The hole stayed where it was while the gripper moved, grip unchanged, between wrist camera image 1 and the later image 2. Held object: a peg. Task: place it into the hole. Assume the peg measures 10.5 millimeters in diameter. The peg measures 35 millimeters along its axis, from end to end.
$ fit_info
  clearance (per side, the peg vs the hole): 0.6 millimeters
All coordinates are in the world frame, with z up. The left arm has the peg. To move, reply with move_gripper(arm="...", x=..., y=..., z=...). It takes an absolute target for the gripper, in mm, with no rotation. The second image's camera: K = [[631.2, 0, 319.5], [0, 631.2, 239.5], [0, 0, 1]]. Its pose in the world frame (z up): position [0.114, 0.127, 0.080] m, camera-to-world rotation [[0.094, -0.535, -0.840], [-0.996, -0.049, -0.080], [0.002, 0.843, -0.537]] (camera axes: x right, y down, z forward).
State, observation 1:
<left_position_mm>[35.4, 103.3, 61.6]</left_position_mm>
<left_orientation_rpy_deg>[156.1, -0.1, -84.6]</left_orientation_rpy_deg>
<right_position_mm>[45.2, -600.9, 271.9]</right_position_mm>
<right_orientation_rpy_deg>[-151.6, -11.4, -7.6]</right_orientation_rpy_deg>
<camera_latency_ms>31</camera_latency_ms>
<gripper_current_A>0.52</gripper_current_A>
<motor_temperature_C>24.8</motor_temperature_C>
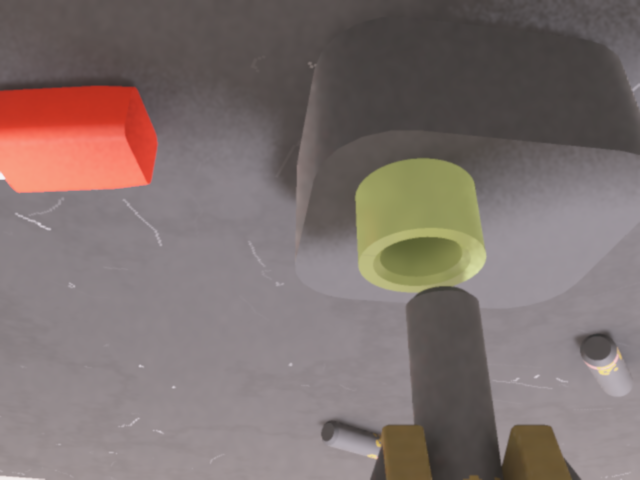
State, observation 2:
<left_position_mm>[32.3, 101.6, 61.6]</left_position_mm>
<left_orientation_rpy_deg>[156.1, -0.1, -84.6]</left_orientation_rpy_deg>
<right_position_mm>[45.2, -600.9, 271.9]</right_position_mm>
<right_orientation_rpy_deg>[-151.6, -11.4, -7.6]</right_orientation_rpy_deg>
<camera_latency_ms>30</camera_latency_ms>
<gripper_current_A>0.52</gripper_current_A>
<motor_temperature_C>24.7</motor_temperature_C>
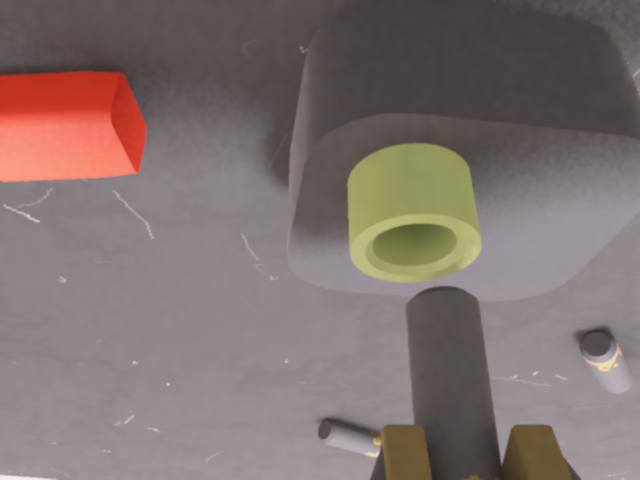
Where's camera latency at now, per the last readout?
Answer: 30 ms
